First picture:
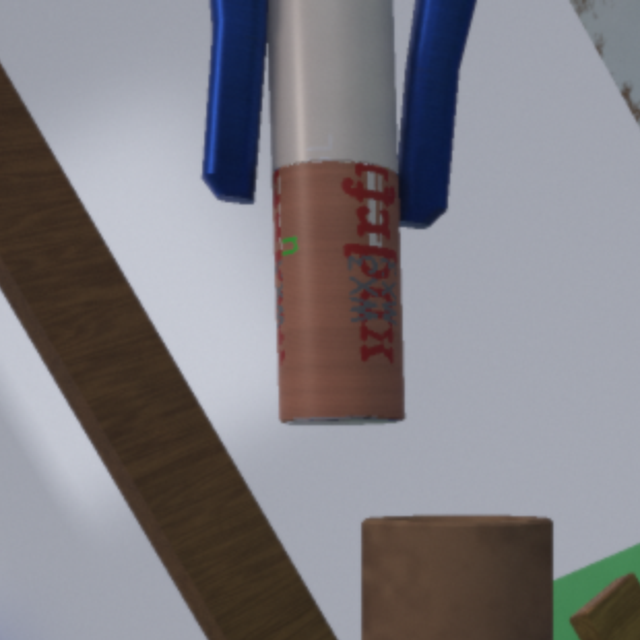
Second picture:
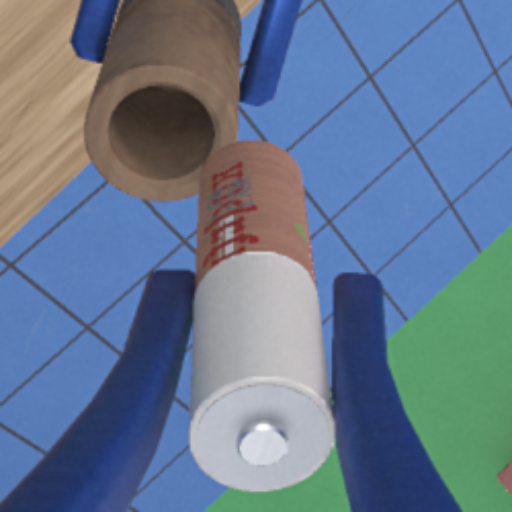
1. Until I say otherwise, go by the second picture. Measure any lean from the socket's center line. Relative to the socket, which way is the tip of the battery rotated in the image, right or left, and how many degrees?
Left, 1.5 degrees

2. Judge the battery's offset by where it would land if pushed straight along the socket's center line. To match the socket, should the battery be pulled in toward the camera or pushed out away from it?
Pulled in

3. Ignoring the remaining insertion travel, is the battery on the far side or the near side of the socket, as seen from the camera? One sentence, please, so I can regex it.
It is on the far side.

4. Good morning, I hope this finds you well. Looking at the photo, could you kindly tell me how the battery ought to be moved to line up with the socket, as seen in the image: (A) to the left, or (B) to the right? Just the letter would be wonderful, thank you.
A

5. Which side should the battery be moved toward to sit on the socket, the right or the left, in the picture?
left

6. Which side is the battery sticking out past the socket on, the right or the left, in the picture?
right
